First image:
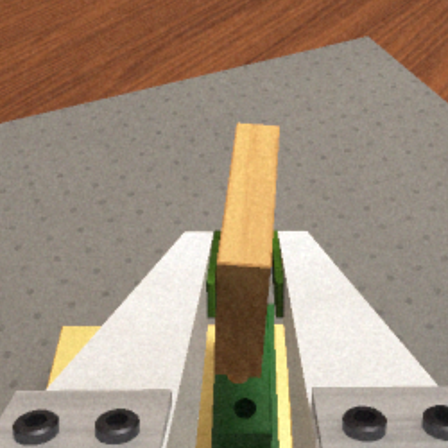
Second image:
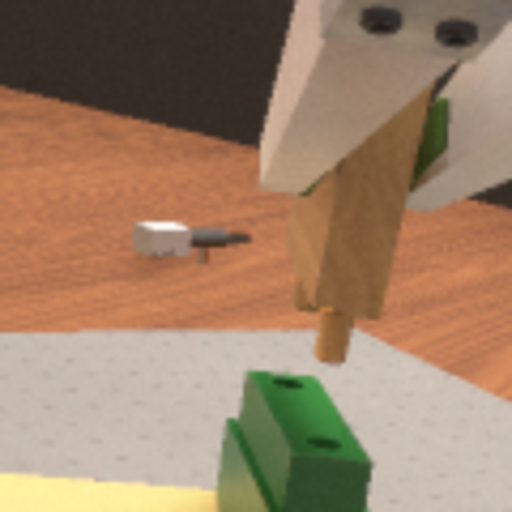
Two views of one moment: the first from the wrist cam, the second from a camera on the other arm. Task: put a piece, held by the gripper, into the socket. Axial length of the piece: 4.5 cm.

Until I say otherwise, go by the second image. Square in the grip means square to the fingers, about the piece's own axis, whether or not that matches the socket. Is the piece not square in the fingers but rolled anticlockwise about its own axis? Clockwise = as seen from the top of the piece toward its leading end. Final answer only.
No

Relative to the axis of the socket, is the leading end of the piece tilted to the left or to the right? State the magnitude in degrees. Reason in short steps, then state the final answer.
Leading end at (316, 334)
30 mm back along its center line: (354, 152)
If it were straight, that would be at (344, 150)
The difference has a component of 9.8 px to the right
At about 6.35 px/mm, that's 9.8 / 6.35 = 1.5 mm
Its top leans asin(1.5 / 30) = 3° that way, so its leading end points to the left
Answer: 3 degrees left

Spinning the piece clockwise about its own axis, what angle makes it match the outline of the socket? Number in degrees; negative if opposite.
-4
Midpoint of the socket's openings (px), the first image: (244, 352)
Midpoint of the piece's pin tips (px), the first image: (243, 320)
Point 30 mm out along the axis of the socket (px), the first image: (243, 275)
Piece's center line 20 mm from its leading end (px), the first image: (246, 265)
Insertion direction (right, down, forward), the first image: [0.00, 0.79, 0.61]
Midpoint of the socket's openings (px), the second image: (305, 411)
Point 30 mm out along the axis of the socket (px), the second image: (333, 234)
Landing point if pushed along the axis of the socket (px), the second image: (304, 411)
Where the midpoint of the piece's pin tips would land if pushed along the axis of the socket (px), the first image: (244, 352)
